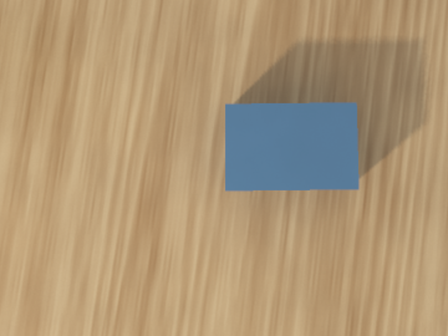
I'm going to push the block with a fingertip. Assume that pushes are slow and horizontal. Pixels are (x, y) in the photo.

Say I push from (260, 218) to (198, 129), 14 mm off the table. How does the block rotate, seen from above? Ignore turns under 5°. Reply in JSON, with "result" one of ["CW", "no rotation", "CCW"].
{"result": "CW"}
